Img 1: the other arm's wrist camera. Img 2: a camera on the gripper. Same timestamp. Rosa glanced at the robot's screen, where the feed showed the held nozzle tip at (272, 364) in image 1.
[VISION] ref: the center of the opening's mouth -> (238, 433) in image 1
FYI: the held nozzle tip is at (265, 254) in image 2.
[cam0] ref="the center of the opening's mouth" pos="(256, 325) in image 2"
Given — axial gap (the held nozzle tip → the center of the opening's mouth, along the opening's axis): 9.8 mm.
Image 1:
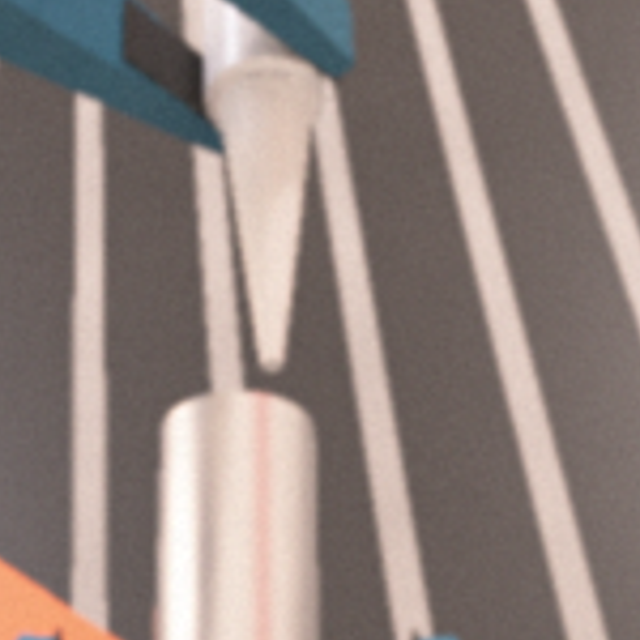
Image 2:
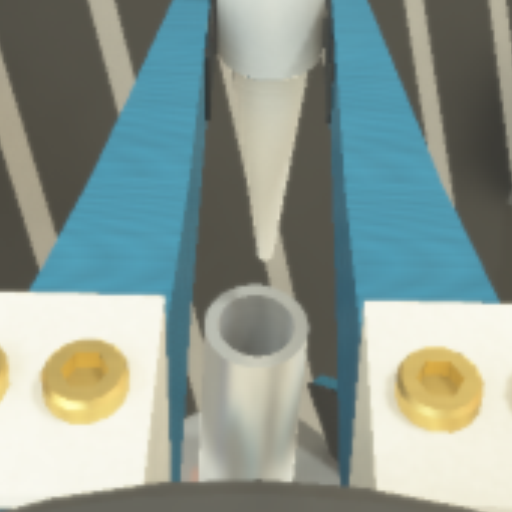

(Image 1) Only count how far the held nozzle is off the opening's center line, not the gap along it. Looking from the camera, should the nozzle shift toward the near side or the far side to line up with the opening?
Near side
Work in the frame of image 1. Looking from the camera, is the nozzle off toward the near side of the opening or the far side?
Far side
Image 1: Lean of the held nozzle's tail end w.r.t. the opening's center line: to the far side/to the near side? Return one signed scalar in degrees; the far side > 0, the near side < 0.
2.0
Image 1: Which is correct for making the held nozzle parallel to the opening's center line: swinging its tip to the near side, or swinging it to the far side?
far side
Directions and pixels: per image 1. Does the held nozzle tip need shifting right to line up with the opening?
no
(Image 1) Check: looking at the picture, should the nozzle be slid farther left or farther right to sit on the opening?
Farther left
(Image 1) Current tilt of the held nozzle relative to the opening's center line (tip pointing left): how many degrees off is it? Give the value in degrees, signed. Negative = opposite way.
-1.0
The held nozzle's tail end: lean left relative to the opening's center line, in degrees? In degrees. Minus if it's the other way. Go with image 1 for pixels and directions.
1.0
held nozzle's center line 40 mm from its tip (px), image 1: (265, 78)
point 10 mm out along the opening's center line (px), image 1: (239, 349)
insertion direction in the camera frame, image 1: [0.00, 0.88, -0.48]
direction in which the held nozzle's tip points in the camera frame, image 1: [0.01, 0.86, -0.51]
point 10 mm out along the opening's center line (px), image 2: (259, 276)
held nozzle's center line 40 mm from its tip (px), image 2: (270, 24)
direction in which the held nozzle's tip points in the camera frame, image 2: [-0.02, 0.86, 0.52]
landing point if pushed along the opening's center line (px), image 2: (261, 302)
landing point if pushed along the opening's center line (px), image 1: (272, 447)
